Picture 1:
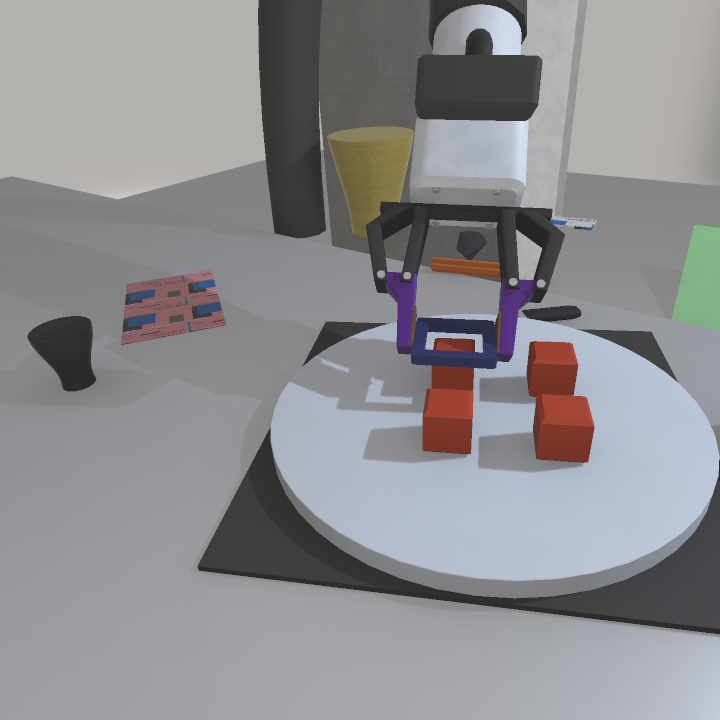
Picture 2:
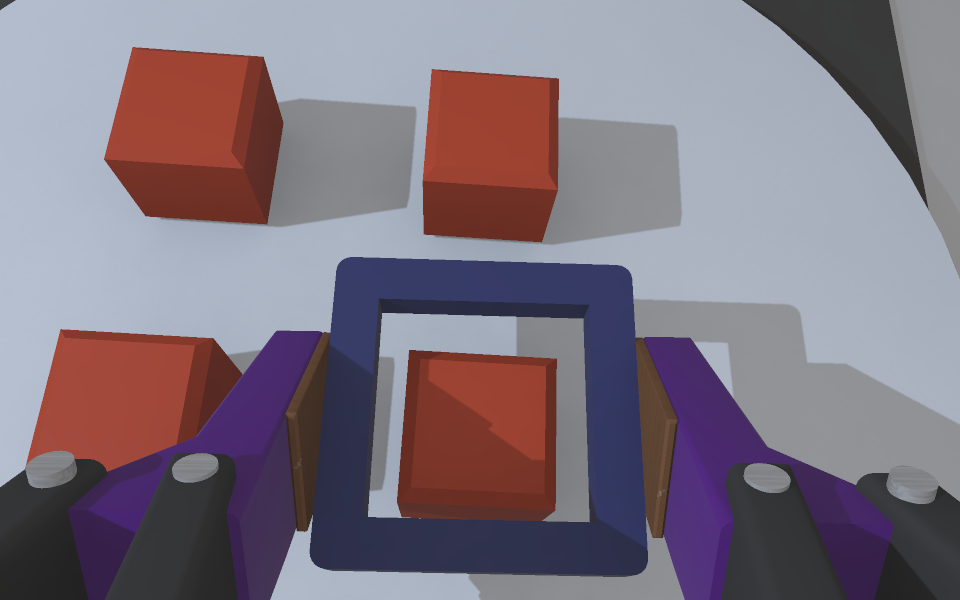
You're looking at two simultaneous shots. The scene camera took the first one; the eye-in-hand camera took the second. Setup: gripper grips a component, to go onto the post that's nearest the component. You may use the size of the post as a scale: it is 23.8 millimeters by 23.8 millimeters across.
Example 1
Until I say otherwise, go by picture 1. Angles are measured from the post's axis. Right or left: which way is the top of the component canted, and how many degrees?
Right, 1.6 degrees
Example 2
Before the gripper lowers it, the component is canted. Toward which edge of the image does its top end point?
Right
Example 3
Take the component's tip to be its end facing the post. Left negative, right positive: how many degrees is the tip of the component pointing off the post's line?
-1.6°
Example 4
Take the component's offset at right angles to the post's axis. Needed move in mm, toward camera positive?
-1.3 mm
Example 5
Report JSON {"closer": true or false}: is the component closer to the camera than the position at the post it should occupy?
{"closer": true}
